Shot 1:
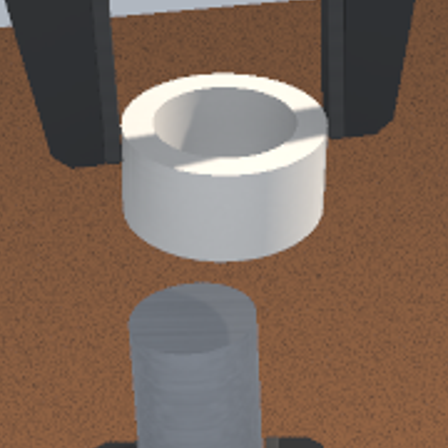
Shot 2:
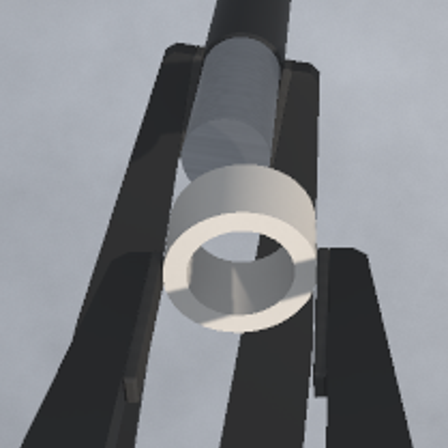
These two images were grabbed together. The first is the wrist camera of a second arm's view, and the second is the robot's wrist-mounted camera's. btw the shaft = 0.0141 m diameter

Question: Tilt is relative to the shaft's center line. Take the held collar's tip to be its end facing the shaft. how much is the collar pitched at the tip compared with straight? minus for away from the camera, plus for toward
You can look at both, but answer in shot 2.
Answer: +5°

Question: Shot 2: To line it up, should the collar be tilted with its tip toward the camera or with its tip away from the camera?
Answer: Tilt it 5° with its tip away from the camera.

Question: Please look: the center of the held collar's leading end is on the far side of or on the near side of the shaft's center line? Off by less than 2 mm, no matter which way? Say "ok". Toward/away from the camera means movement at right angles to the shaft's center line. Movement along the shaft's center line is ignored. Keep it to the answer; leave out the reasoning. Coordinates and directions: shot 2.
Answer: ok

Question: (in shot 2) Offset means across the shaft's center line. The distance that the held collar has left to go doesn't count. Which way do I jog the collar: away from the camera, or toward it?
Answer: toward

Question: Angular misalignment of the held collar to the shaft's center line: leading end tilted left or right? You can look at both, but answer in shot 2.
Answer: left

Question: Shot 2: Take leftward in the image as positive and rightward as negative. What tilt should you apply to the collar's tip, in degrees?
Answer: -4°

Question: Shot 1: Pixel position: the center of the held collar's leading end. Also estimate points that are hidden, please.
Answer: [223, 204]

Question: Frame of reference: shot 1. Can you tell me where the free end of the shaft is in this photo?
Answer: [192, 316]

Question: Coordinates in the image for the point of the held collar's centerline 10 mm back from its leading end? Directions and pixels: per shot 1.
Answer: [225, 122]

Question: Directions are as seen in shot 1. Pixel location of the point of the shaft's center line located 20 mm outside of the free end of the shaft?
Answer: [182, 153]

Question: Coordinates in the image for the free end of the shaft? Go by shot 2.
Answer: [225, 158]

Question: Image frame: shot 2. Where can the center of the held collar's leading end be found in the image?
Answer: [243, 222]

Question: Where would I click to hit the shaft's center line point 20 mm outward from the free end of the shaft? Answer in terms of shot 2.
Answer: [211, 237]

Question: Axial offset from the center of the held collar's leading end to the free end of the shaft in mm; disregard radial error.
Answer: 14 mm

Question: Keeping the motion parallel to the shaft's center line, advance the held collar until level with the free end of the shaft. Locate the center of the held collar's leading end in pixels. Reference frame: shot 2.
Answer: [250, 166]

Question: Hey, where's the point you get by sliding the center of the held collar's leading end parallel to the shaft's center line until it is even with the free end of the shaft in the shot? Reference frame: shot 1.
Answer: [229, 320]

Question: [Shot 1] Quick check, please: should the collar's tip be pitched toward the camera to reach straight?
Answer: Yes
